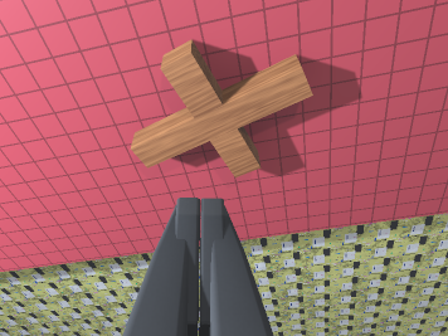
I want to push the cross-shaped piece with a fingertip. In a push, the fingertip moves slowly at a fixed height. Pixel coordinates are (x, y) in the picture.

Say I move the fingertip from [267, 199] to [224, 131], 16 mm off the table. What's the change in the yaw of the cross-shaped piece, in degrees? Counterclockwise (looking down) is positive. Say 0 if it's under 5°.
0

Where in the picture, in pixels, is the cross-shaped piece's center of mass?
[215, 115]

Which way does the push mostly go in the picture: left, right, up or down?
up
